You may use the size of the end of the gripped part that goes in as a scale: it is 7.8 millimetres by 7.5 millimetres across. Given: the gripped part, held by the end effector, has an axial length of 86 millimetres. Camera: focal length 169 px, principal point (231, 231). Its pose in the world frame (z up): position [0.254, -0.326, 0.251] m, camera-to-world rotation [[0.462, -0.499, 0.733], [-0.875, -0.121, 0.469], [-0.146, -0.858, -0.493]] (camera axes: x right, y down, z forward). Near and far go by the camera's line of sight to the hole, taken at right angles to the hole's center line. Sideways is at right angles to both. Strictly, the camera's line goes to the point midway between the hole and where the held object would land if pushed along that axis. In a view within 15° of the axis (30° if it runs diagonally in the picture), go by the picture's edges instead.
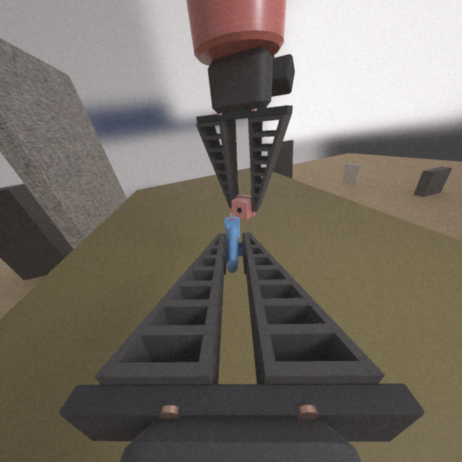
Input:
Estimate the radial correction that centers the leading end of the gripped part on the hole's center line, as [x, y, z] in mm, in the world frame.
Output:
[0.0, 0.0, 0.0]
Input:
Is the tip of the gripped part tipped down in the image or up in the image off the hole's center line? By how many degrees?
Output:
Up, 18 deg
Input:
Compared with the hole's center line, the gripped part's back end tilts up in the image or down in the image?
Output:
Down
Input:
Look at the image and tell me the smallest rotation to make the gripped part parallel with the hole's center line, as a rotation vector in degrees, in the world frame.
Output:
[-3, 3, -28]
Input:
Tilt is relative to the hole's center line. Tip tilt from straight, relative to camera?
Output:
22° away from the camera.
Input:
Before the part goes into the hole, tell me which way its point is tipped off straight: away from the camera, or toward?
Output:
Away
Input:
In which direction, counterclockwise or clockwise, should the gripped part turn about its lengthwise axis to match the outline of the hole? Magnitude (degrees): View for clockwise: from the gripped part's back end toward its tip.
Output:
Hard to tell from this view: probably between 19 deg clockwise and 22 deg counterclockwise. I'd look again from closer, or from another side.
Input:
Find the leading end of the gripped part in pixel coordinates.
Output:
(232, 215)
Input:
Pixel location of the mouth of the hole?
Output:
(239, 210)
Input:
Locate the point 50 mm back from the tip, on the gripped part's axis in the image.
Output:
(232, 238)
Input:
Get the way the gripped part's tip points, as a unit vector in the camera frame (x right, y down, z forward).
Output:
[0.01, -0.46, 0.89]
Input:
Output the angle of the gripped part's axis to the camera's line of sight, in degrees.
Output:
22 deg
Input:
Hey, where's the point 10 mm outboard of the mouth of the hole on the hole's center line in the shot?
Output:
(235, 213)
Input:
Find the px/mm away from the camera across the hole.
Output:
0.7
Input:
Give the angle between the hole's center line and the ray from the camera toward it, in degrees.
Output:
32 deg
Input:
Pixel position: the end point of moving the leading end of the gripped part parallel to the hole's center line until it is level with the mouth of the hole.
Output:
(239, 210)
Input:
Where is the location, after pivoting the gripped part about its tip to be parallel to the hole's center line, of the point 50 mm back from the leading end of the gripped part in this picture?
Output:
(204, 234)
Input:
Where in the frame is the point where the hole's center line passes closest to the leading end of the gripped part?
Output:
(232, 215)
